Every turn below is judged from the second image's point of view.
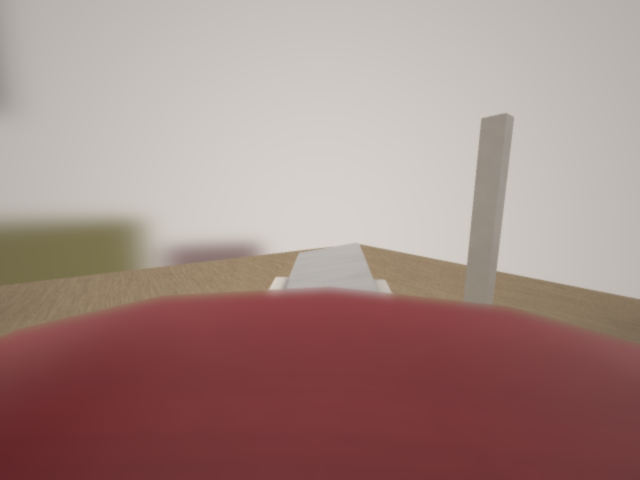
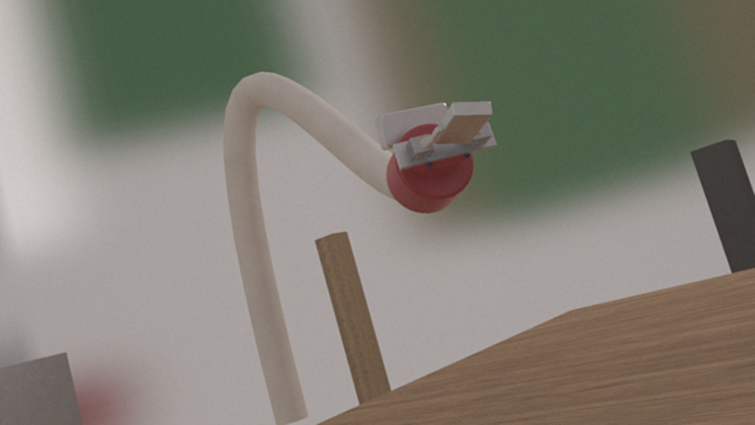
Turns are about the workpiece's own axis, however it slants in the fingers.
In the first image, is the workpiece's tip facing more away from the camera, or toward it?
away

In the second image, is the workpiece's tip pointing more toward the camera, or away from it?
toward

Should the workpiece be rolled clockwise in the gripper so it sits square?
no
